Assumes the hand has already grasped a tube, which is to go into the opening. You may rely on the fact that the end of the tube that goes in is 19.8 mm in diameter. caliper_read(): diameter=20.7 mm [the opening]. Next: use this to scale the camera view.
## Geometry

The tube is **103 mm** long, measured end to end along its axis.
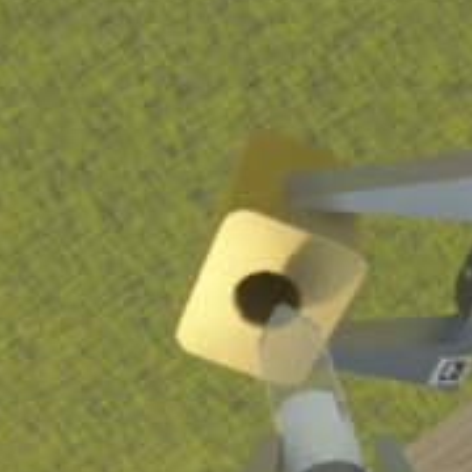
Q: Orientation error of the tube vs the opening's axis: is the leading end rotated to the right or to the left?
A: Left

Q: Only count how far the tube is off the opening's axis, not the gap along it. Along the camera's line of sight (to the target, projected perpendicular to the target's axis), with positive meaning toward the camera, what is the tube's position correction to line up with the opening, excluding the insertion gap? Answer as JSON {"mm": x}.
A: {"mm": 1.6}

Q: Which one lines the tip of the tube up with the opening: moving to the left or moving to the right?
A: Left

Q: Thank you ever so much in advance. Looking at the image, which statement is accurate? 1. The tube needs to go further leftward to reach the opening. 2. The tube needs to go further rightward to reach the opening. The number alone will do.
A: 1
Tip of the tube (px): (282, 310)
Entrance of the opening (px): (267, 301)
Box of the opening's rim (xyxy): [235, 273, 299, 327]
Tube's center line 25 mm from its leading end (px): (294, 359)
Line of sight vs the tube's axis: 36°
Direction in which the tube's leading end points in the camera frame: [-0.20, -0.56, 0.81]
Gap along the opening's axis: 1.8 mm
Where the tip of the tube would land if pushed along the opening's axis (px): (282, 307)
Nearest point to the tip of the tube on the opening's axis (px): (266, 304)
